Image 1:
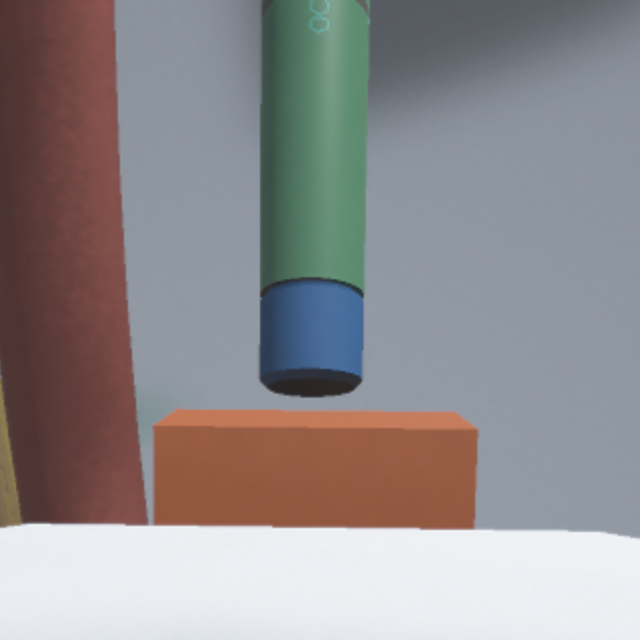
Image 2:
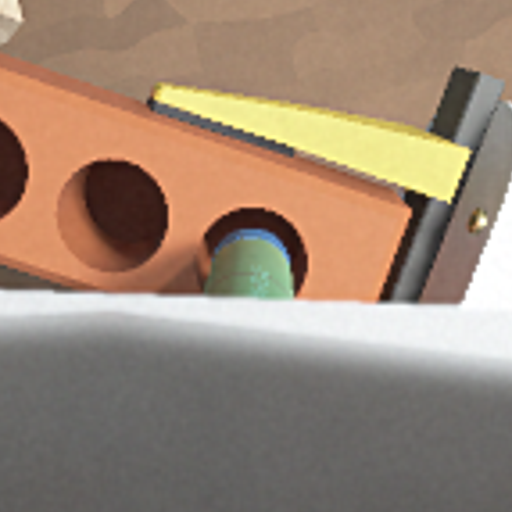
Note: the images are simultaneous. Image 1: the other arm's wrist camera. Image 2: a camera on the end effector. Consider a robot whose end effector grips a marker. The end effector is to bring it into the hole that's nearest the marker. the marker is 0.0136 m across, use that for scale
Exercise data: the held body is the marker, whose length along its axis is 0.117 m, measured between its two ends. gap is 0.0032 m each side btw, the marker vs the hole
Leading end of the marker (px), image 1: (310, 388)
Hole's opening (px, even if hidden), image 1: (306, 440)
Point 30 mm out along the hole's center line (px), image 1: (309, 201)
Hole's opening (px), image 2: (251, 264)
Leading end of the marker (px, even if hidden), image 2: (250, 267)
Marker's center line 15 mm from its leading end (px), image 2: (249, 282)
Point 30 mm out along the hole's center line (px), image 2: (249, 295)
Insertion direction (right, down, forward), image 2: [0.06, -0.32, 0.95]
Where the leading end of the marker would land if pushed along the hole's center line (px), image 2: (250, 260)
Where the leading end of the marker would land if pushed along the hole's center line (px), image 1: (310, 440)
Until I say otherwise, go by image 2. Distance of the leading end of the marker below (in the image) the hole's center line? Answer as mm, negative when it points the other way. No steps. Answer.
-0.6
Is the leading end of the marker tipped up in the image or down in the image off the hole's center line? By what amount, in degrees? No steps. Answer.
0 degrees
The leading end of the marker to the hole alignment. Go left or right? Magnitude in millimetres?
0.1 mm right
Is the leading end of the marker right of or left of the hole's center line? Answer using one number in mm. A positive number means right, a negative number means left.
-0.1
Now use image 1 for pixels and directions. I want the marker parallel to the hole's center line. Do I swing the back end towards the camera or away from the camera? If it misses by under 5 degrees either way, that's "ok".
ok
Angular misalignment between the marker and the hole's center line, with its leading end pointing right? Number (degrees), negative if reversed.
0
